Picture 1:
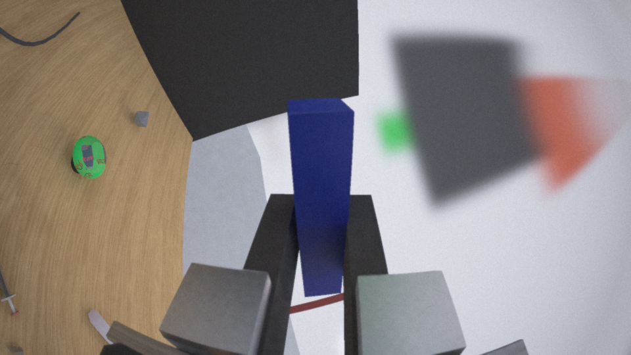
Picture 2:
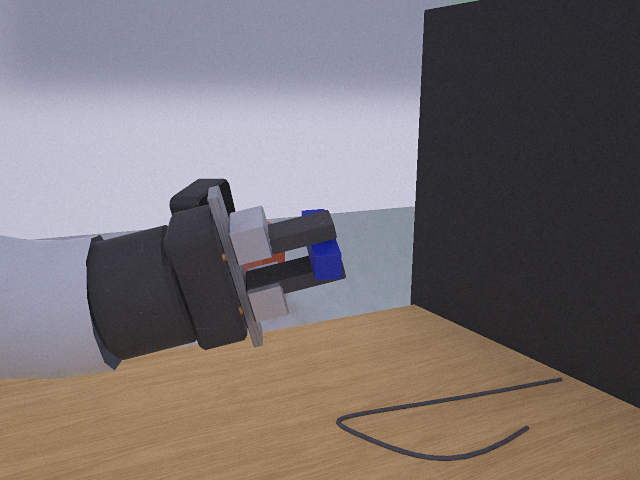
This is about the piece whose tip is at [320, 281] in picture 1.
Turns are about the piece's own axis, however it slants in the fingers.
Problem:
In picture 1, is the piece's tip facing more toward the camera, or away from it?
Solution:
Away
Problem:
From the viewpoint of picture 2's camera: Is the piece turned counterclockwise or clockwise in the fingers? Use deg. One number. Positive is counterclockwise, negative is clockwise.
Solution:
-10
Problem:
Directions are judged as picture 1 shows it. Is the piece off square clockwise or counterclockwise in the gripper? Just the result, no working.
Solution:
Counterclockwise
